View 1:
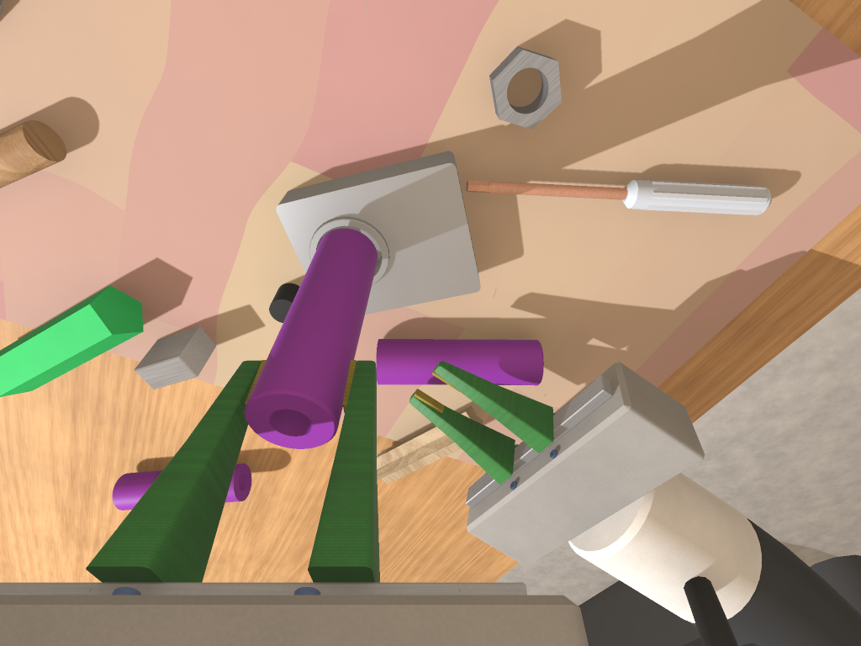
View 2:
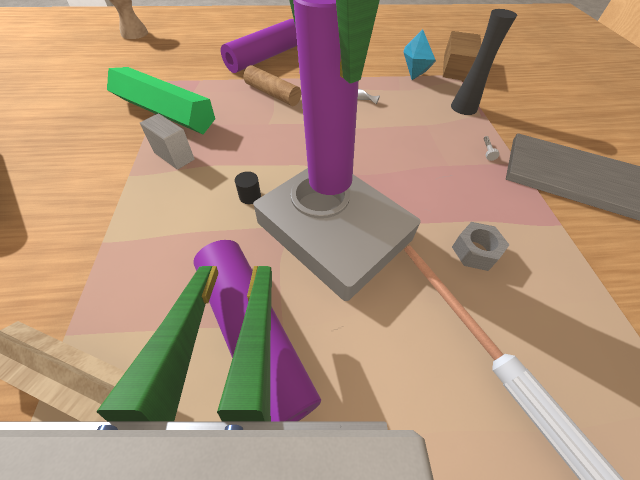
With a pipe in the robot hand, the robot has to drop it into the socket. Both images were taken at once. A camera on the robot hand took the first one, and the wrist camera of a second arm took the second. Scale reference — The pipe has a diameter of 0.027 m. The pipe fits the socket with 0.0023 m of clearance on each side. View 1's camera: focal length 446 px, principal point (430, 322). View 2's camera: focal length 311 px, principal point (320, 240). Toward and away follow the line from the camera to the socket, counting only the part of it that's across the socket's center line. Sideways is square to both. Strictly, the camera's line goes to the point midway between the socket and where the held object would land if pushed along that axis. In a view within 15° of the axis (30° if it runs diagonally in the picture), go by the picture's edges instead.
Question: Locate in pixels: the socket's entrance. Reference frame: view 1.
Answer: (349, 256)
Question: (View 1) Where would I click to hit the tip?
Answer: (348, 255)
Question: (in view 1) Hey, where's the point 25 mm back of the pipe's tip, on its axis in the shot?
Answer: (337, 286)
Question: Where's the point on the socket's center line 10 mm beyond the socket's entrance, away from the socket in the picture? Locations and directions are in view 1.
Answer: (346, 266)
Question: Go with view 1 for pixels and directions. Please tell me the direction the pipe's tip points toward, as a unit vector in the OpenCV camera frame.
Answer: [0.03, -0.63, 0.77]
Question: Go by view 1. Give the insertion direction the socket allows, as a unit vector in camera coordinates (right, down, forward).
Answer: [0.00, -0.60, 0.80]
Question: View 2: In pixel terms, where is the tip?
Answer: (330, 179)
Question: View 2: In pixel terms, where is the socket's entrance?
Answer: (320, 192)
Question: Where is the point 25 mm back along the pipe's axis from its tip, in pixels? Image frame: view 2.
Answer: (330, 146)
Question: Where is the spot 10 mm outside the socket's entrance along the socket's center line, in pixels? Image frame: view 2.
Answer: (320, 181)
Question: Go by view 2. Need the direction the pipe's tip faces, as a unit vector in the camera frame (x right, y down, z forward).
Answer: [0.04, 0.59, 0.80]
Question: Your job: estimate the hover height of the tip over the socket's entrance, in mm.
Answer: 10.0
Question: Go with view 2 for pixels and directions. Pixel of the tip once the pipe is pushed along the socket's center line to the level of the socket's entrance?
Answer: (329, 191)
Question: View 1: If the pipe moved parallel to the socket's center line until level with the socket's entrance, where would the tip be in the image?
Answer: (351, 245)
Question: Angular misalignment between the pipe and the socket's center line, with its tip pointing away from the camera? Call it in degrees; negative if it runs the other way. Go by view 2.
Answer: 0
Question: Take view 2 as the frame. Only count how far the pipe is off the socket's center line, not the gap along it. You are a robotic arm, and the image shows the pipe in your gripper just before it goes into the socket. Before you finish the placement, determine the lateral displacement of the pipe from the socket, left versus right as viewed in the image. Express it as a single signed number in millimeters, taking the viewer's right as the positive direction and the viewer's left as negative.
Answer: +6.0 mm
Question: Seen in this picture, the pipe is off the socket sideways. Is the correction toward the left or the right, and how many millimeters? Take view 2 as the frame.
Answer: Toward the left, 6.0 mm
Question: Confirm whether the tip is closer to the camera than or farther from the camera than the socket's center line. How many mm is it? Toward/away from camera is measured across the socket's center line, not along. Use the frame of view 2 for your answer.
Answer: 2.0 mm farther
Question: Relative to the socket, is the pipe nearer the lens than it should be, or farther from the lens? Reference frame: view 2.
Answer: Farther
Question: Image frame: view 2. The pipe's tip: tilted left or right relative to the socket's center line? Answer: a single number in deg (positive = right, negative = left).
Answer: 3
